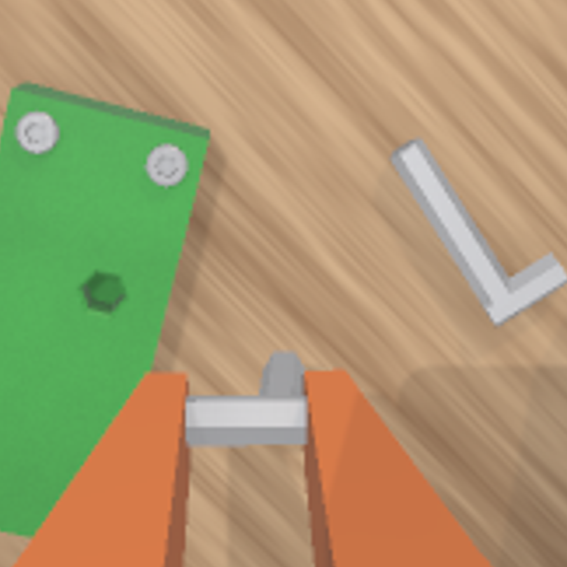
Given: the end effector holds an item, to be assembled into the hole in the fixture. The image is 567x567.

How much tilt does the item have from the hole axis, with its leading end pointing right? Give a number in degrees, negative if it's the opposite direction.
+5

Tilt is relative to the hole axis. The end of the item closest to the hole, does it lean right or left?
It leans right.

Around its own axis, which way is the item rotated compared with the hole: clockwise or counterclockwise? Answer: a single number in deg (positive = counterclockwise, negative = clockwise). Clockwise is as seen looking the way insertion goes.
+16

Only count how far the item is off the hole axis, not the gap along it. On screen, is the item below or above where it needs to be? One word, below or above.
below

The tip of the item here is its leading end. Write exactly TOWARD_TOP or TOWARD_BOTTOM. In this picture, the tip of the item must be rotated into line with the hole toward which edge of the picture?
TOWARD_TOP
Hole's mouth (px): (102, 294)
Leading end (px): (284, 369)
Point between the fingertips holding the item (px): (246, 414)
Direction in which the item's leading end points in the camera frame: [0.04, -0.11, 0.99]

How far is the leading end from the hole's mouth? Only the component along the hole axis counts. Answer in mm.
Hard to tell when looking along the axis: roughly 10 to 31 mm. A look from the side would settle it.
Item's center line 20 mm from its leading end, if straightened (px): (293, 412)
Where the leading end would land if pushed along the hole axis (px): (277, 339)
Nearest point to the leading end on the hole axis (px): (93, 320)
